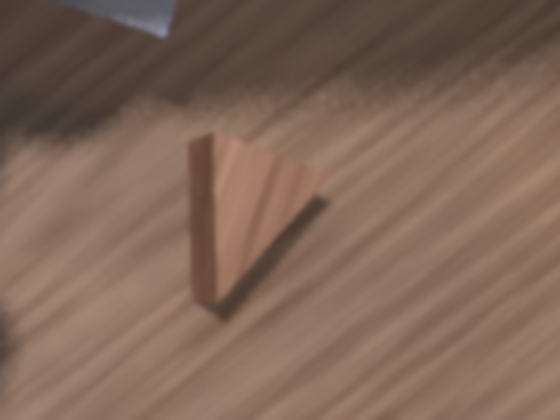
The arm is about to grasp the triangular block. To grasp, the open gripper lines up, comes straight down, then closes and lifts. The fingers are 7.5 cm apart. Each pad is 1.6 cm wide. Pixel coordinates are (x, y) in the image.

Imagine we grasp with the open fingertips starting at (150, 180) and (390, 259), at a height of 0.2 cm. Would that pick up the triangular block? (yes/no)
yes
